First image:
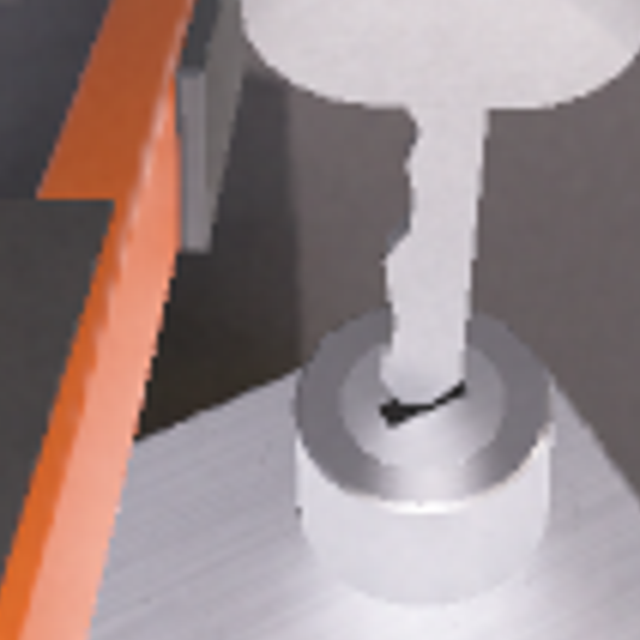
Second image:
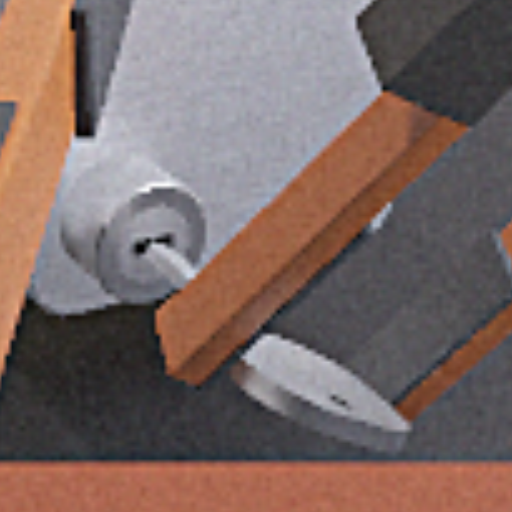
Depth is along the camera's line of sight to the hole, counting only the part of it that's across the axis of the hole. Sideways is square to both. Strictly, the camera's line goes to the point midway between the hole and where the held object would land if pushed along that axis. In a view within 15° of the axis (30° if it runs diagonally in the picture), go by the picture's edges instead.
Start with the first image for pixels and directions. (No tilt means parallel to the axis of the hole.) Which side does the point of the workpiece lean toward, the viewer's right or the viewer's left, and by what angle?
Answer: The viewer's left, 3°

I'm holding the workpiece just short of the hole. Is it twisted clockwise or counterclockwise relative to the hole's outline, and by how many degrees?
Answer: Clockwise, 29 degrees.
